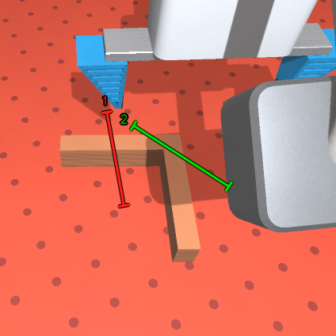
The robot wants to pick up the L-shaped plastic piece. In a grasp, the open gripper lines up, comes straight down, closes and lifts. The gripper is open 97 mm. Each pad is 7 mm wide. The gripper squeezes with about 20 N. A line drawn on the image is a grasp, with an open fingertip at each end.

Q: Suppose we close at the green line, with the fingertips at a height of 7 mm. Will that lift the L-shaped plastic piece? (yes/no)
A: no
